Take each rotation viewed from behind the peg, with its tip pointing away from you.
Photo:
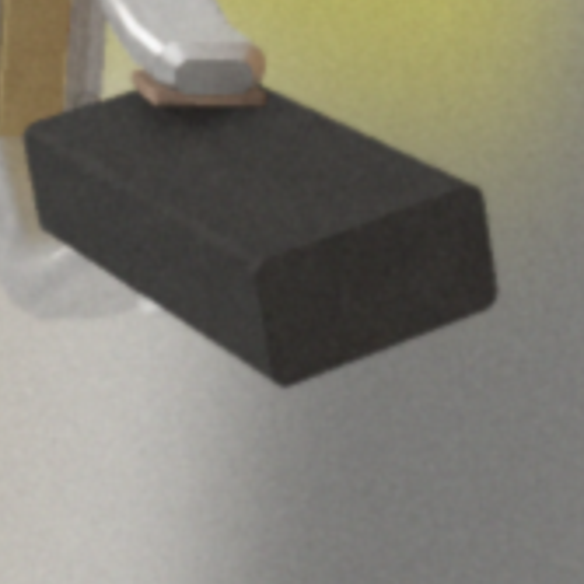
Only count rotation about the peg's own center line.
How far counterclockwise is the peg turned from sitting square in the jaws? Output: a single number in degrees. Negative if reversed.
-15.0

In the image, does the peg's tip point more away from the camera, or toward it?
Toward
